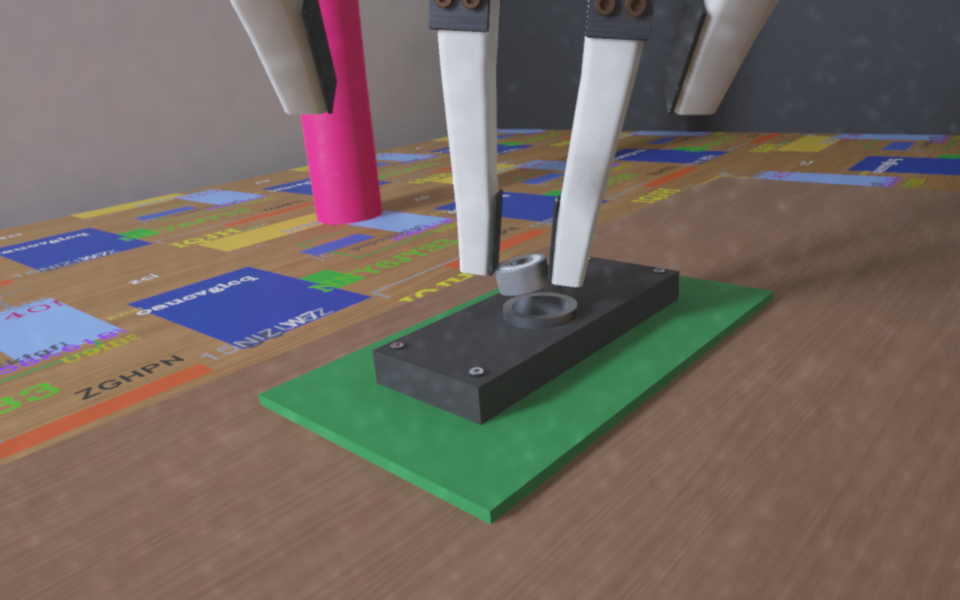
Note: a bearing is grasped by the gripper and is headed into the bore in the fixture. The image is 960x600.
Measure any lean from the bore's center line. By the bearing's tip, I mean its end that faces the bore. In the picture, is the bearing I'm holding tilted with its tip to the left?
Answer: No
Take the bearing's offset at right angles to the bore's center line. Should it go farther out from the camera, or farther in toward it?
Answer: Farther in toward the camera, 3 mm.
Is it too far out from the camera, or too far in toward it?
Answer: Too far out from the camera, 3 mm.
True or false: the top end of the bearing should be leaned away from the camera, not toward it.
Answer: False
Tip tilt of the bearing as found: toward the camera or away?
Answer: As found, the tip is tilted 2° toward the camera.
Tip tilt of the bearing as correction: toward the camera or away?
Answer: As correction, the tip should be tilted 2° away from the camera.
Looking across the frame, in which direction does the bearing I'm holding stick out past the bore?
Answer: To the left.
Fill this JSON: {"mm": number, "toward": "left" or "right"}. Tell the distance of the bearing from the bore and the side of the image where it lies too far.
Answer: {"mm": 4, "toward": "left"}
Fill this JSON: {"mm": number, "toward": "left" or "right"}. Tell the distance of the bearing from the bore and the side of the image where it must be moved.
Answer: {"mm": 4, "toward": "right"}
